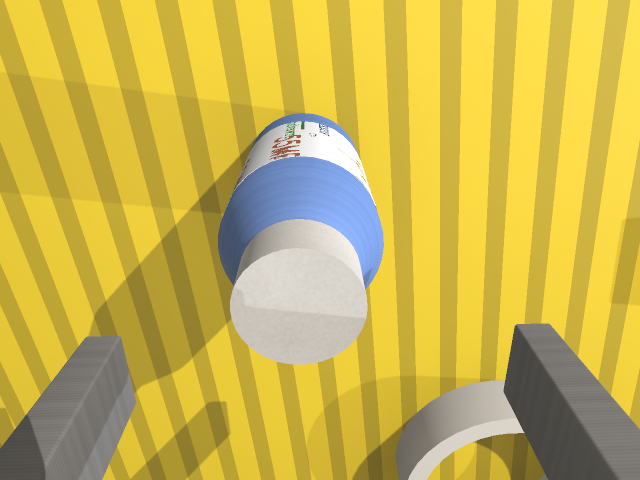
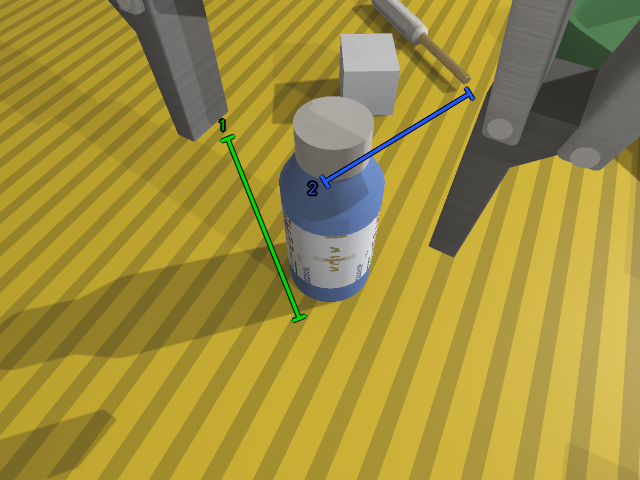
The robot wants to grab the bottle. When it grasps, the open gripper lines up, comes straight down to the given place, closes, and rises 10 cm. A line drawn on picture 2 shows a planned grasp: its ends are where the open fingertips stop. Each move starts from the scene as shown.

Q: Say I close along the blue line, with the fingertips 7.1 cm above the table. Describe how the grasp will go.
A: A finger hits the bottle on the way in.

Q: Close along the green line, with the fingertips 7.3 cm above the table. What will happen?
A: The fingers miss it, and close on air.

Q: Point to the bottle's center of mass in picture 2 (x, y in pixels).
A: (330, 217)
